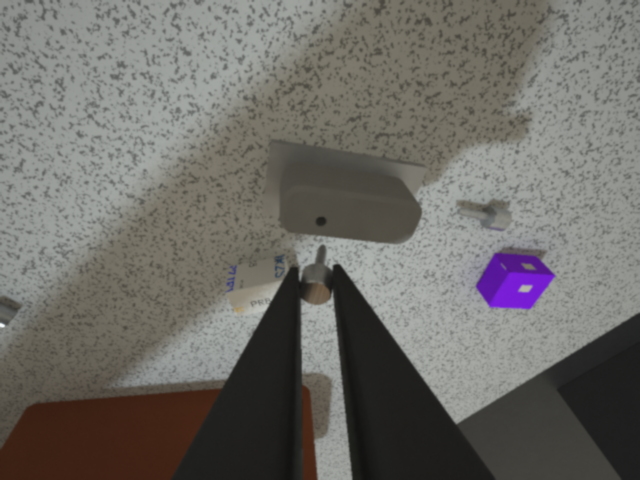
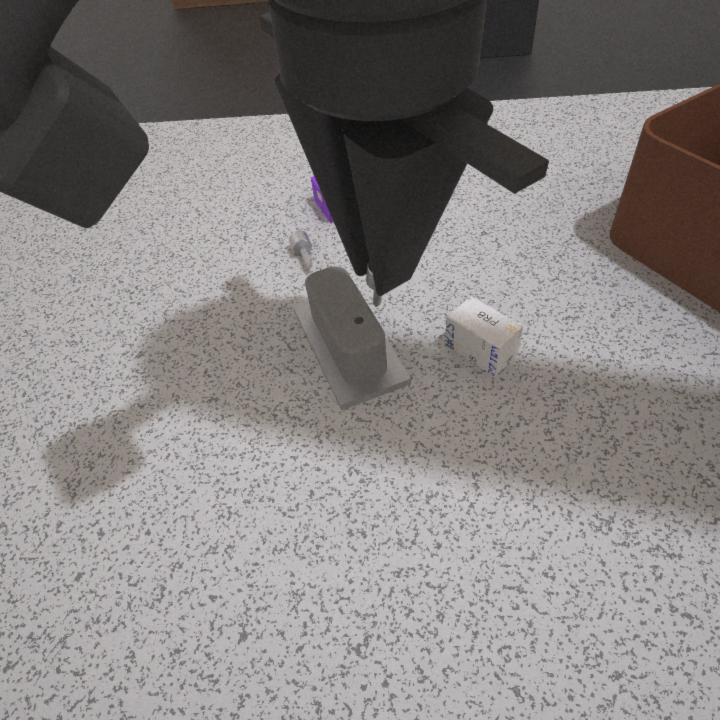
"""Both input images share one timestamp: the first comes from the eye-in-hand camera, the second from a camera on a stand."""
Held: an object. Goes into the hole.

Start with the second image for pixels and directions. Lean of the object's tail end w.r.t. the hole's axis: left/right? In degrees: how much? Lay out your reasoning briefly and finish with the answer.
Tip at [376, 304]
10 mm back along its center line: [378, 291]
If it were straight, that would be at [375, 289]
The difference has a component of 2.4 px right
At about 2.15 px/mm, that's 2.4 / 2.15 = 1.1 mm
Its tail end leans asin(1.1 / 10) = 6° that way, so its tip points left
=> 6° right
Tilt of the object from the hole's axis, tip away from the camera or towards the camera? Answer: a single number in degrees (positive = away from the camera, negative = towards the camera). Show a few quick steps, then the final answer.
If it were straight, the object would be seen about 46° from end-on
It's seen about 36° from end-on
Its tail end leans 46 - 36 = 10° towards the camera, so its tip points away from the camera
=> +10
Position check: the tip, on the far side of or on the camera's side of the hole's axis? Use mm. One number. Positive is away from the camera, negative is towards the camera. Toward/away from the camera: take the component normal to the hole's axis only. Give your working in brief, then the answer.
The second image: tip at [376, 304], hole at [358, 319]
The first image: tip at [322, 246], hole at [321, 222]
Let g be the gap along the axis, d the offset away from the second image's camera, and s the offset to the right in the second image
s ≈ 9.2 mm
In the second image it looks 6.3 mm out along the axis: 0.7 g + 0.71 d - 0.02 s = 6.3
In the first image it looks -1.4 mm across the axis (right is positive): 0.76 d - 0.65 s = -1.4
Solving: g = 3.2 mm, d = 6.0 mm
=> +6.0
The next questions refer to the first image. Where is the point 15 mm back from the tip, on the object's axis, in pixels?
[319, 269]
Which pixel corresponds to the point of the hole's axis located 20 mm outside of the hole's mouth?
[326, 250]
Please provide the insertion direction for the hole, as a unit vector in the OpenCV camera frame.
[-0.11, -0.58, 0.81]
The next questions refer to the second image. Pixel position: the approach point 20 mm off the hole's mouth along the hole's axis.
[355, 289]
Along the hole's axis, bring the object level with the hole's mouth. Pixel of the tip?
[377, 309]
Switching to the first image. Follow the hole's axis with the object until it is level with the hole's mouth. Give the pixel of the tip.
[322, 242]
